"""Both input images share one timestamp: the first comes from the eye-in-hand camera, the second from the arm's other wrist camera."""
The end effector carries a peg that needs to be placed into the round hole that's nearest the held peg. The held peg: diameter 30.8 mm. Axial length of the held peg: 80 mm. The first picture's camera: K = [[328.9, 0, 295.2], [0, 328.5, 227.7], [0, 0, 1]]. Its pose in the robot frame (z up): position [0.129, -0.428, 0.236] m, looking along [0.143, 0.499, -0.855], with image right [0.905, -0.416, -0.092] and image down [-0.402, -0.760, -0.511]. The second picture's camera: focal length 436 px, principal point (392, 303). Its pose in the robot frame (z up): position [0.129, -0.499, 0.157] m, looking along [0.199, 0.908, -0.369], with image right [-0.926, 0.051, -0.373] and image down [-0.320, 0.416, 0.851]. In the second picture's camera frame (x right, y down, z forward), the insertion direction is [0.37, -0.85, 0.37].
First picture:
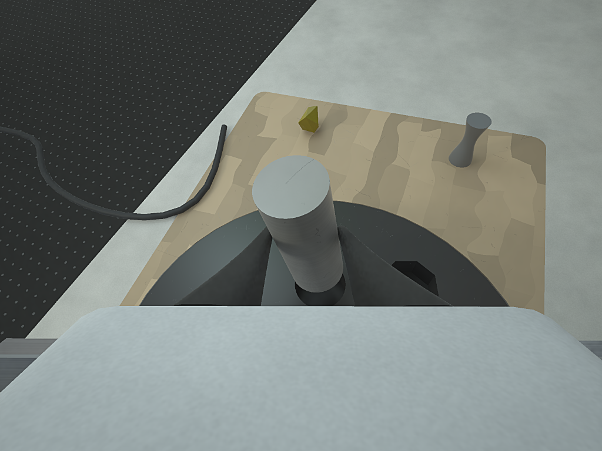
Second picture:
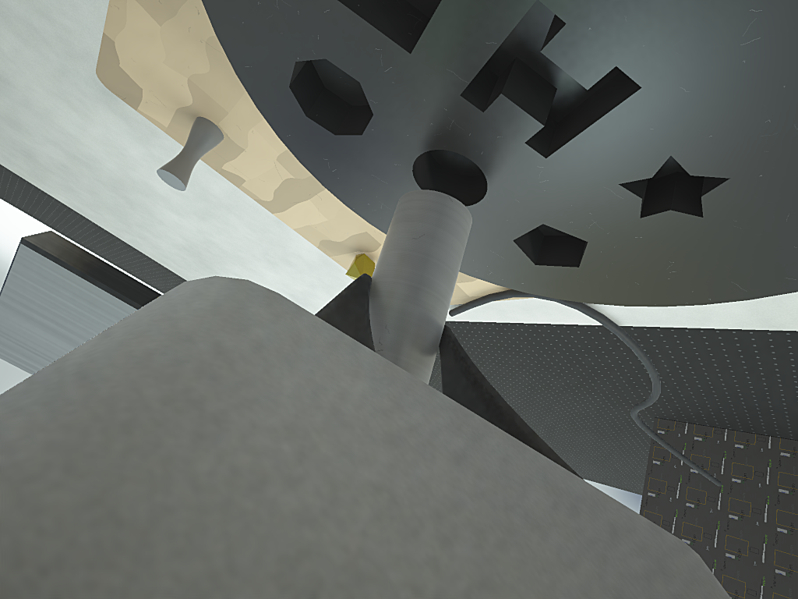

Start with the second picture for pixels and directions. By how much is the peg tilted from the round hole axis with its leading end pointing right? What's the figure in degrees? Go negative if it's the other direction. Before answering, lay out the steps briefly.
Leading end at (434, 214)
50 mm back along its center line: (399, 328)
If it were straight, that would be at (387, 323)
The difference has a component of 13.0 px right
At about 2.78 px/mm, that's 13.0 / 2.78 = 4.7 mm
Its back end leans asin(4.7 / 50) = 5° that way, so its leading end points left
Final answer: -5
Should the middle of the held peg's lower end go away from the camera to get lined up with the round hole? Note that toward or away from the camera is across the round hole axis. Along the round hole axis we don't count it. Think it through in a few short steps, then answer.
The second picture: leading end at (434, 214), round hole at (449, 180)
The first picture: leading end at (317, 267), round hole at (320, 283)
Let g be the gap along the axis, d the offset away from the second picture's camera, and s the offset to the right in the second picture
s ≈ 0.1 mm
In the second picture it looks 14.4 mm out along the axis: 0.78 g + 0.63 d = 14.4
In the first picture it looks 9.6 mm out along the axis: 0.36 g + 0.92 d - 0.17 s = 9.6
Solving: g = 14.6 mm, d = 4.7 mm
Final answer: No
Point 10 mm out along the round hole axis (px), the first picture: (319, 277)
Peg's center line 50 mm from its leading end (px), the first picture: (303, 224)
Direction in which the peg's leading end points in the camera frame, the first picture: [0.19, 0.50, 0.84]
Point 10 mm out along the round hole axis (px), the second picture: (440, 199)
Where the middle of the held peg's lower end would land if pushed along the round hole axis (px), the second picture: (446, 186)
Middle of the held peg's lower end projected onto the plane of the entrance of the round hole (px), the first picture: (318, 277)
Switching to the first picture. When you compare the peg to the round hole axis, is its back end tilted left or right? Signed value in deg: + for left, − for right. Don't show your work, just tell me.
5
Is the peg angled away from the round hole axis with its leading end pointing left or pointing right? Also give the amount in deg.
Right, 5 degrees
